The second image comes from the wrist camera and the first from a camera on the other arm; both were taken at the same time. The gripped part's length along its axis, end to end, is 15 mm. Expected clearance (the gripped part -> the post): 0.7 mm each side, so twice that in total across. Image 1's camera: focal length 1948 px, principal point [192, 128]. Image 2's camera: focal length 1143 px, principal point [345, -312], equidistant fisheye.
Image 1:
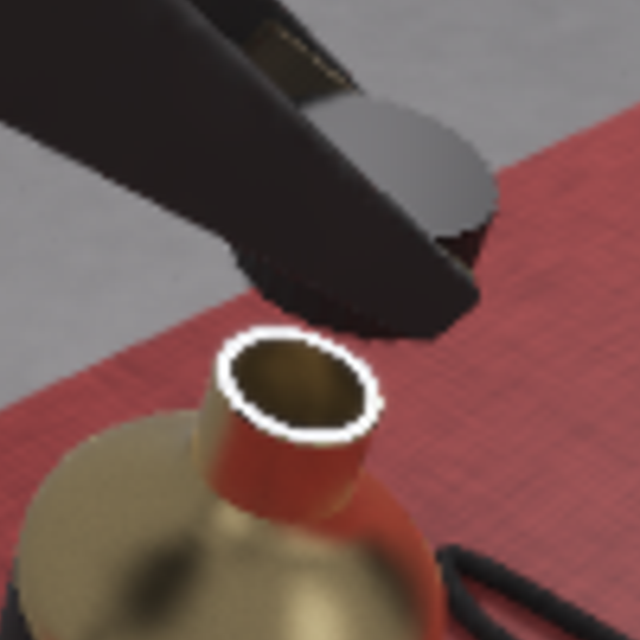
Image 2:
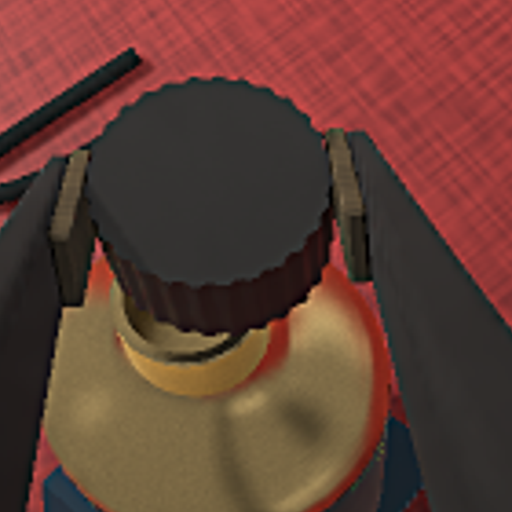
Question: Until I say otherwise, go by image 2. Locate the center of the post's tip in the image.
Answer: [185, 295]
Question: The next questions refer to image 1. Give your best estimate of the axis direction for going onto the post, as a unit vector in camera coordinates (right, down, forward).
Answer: [-0.22, 0.82, 0.53]
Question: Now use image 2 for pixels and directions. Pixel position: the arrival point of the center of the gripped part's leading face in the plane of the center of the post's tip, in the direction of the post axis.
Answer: [235, 310]
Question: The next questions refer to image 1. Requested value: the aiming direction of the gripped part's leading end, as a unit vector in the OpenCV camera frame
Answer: [-0.23, 0.82, 0.53]
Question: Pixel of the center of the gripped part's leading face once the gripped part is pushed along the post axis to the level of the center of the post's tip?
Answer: [292, 421]
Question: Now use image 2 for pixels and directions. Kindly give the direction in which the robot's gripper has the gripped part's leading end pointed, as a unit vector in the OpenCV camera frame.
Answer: [0.00, 0.81, 0.58]
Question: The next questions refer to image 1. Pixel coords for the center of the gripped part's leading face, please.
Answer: [345, 263]
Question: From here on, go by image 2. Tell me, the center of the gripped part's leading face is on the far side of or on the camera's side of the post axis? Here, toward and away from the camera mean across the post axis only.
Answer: camera's side
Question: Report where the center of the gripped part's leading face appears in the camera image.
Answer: [218, 233]
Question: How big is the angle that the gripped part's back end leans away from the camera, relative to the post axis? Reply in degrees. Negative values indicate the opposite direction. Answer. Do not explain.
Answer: 0.1
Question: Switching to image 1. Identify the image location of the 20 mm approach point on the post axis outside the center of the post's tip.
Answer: [339, 261]
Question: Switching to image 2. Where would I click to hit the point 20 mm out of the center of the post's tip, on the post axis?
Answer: [167, 235]
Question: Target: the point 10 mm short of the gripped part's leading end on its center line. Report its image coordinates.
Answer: [211, 196]
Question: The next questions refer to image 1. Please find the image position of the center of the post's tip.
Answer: [299, 383]
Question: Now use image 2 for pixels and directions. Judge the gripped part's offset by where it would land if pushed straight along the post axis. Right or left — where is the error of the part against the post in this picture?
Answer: Right
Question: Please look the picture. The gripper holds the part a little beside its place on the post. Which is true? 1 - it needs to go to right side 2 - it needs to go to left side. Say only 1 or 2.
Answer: 2
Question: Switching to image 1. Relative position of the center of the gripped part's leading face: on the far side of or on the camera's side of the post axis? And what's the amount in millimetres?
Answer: camera's side, 8 mm
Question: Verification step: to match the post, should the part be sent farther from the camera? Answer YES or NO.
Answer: YES
